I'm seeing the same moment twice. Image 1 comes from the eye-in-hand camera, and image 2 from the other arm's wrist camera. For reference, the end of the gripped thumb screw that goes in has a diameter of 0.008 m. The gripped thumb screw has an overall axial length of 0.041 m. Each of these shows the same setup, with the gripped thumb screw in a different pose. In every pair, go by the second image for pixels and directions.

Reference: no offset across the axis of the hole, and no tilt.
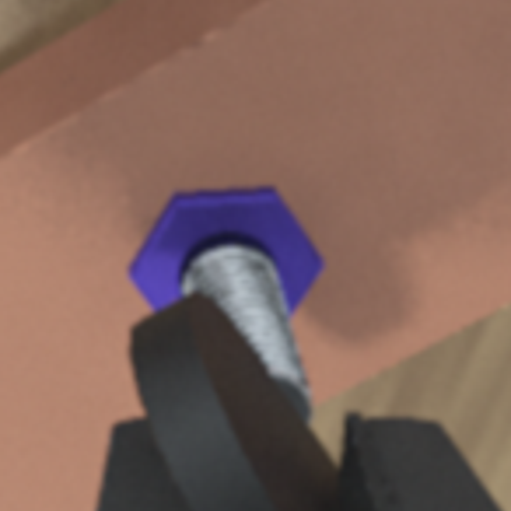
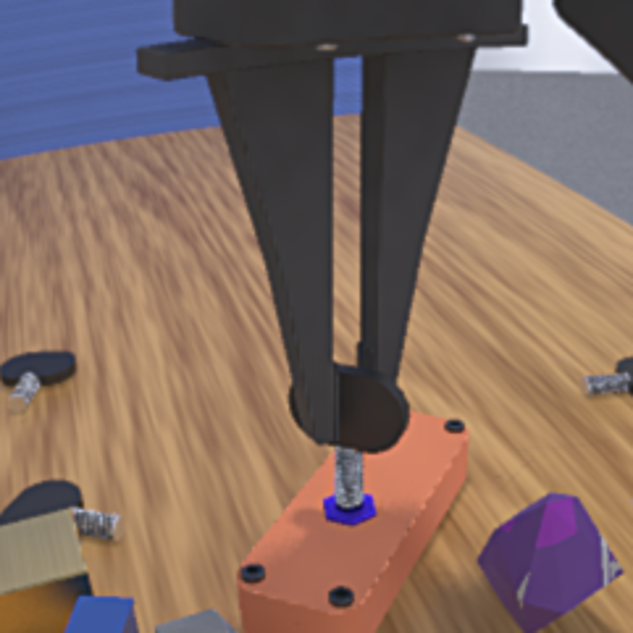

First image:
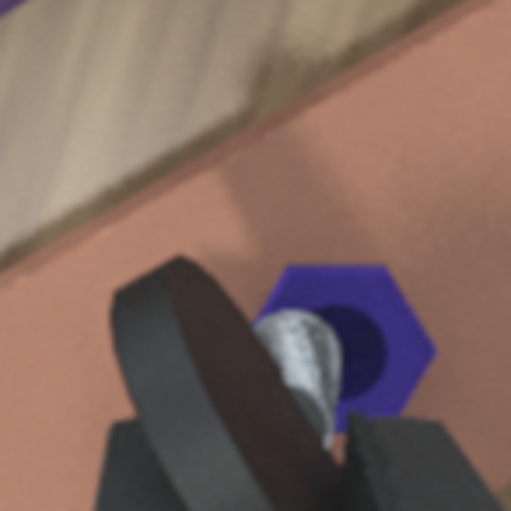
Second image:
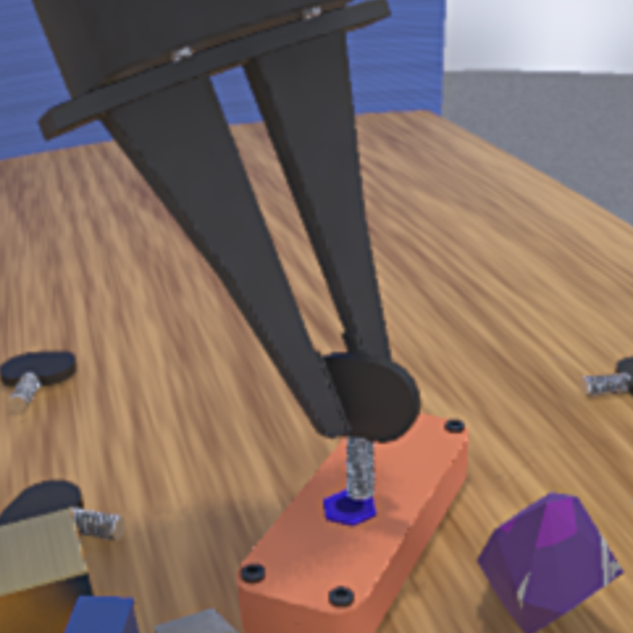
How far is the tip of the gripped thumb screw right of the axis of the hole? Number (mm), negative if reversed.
3.2

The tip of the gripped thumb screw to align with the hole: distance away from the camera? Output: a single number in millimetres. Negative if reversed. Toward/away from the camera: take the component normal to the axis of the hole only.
-1.9

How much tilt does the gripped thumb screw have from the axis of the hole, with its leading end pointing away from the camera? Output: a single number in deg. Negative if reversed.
-5

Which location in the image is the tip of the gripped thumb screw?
[360, 492]

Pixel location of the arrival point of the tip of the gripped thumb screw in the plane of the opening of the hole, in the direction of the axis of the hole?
[360, 500]

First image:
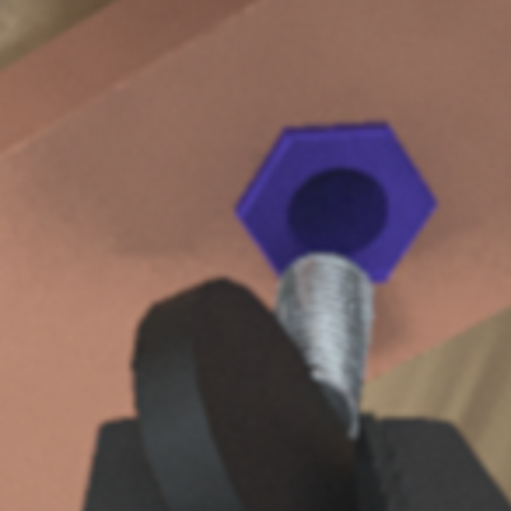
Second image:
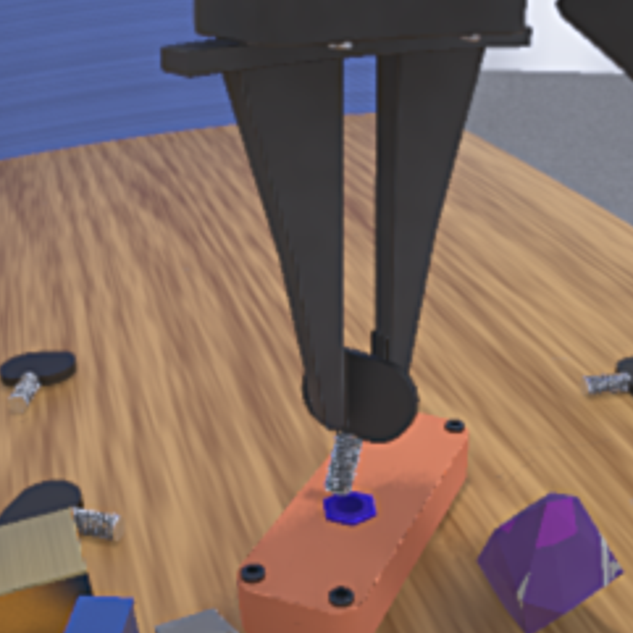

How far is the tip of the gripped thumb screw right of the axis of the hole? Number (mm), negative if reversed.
-3.3

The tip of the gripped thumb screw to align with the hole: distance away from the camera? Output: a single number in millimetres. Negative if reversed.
-6.3

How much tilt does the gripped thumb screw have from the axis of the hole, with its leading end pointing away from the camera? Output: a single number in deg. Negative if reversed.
-8

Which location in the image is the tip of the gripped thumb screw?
[337, 488]

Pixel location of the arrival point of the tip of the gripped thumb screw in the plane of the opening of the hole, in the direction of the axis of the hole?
[337, 492]

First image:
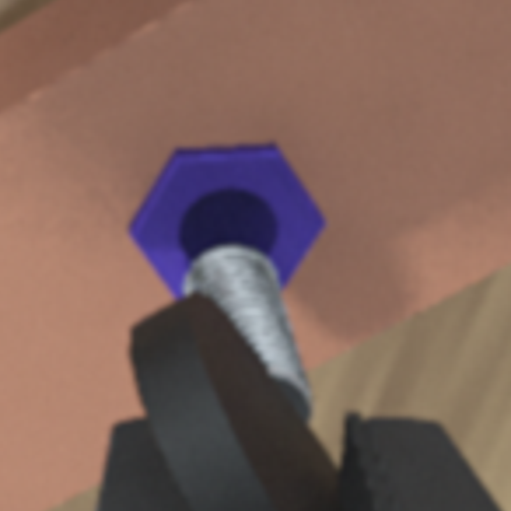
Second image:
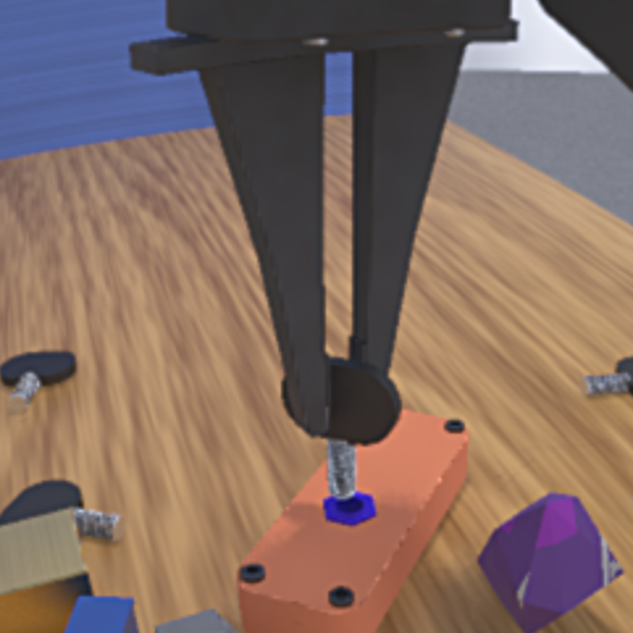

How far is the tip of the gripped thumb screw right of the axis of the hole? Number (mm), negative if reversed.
-2.0

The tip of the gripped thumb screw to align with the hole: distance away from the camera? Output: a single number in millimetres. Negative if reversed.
-3.1

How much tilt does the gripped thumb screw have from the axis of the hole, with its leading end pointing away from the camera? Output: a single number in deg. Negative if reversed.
0

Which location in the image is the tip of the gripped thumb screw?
[341, 490]

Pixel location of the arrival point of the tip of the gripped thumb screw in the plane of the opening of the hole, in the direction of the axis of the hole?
[342, 498]

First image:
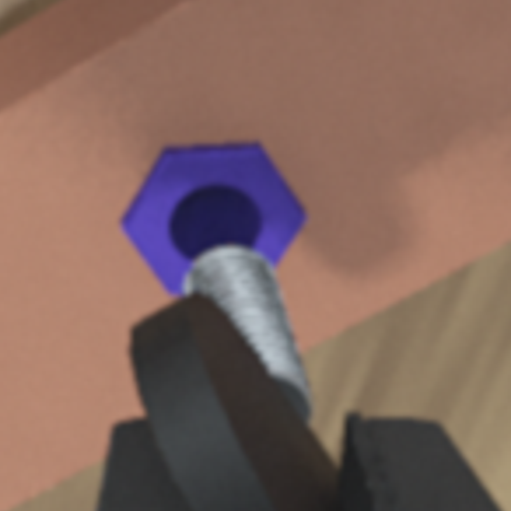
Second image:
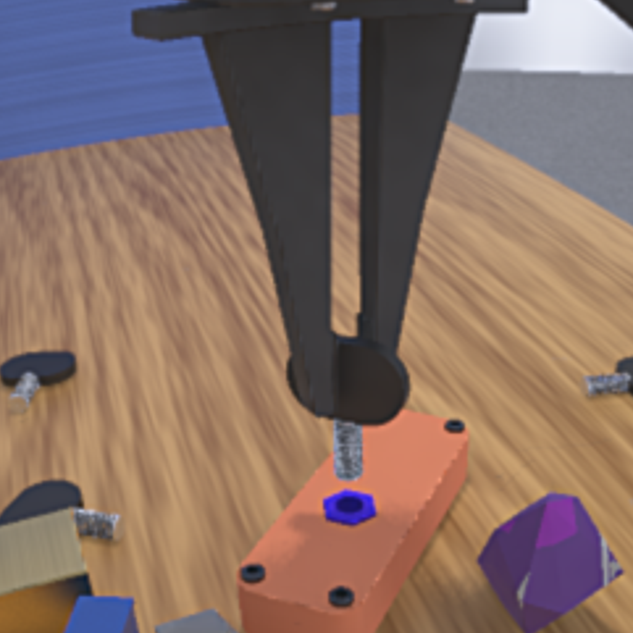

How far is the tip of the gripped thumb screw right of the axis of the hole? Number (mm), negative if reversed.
-0.1

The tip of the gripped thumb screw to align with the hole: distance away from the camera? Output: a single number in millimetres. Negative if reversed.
0.1

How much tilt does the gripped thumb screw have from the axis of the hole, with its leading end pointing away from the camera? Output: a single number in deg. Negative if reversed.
0

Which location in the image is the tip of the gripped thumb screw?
[348, 474]

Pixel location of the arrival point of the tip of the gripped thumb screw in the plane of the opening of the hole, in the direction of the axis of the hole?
[349, 504]

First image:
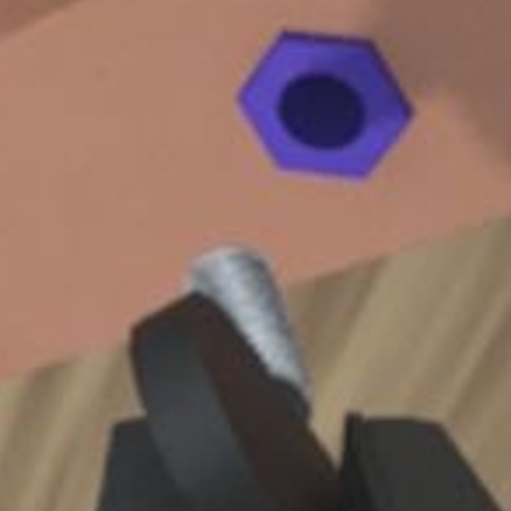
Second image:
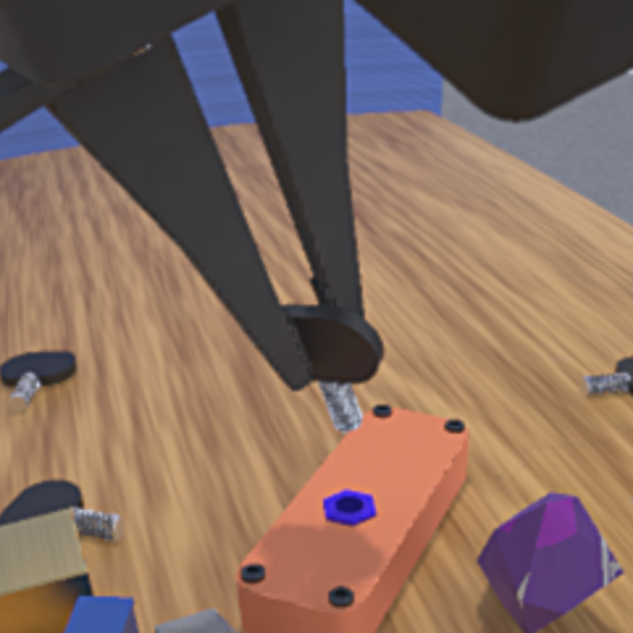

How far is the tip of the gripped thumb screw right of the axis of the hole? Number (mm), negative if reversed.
0.1

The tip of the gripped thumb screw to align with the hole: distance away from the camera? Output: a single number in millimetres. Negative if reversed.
-3.9

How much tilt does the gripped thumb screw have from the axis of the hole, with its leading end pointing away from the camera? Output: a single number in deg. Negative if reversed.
16

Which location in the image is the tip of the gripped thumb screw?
[349, 421]

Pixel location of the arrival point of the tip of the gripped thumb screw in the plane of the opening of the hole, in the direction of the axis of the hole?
[349, 496]
